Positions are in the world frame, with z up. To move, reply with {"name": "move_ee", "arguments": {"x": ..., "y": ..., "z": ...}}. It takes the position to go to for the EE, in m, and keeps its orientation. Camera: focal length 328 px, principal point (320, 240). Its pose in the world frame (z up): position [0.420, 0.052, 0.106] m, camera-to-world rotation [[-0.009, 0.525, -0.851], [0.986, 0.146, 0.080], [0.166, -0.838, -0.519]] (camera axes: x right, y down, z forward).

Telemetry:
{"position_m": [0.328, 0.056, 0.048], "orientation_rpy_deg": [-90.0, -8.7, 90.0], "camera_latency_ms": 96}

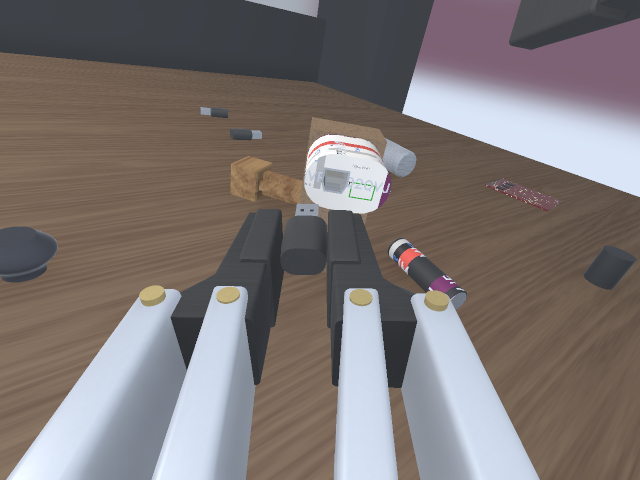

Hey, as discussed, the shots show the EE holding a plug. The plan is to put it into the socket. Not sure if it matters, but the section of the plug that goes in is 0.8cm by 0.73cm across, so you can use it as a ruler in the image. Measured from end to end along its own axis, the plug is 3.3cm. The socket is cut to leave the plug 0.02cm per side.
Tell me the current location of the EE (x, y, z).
[0.328, 0.056, 0.048]
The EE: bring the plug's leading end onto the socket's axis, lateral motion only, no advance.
{"name": "move_ee", "arguments": {"x": 0.328, "y": 0.064, "z": 0.061}}
